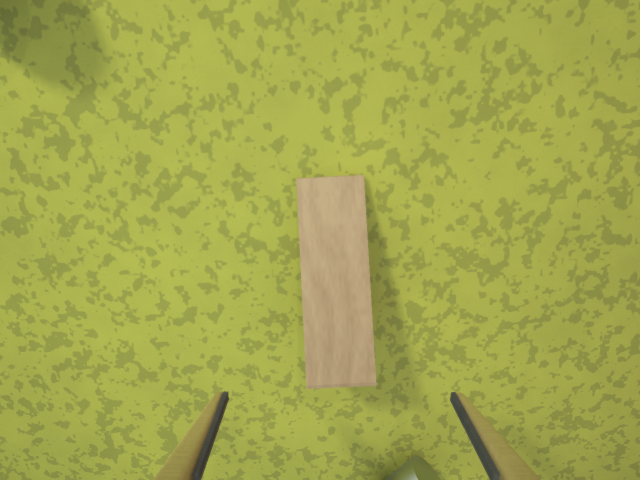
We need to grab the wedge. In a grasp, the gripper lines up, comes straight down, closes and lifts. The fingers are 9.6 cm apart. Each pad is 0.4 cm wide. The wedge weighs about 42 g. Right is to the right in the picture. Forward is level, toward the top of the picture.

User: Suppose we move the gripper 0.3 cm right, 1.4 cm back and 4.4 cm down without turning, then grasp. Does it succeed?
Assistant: No.
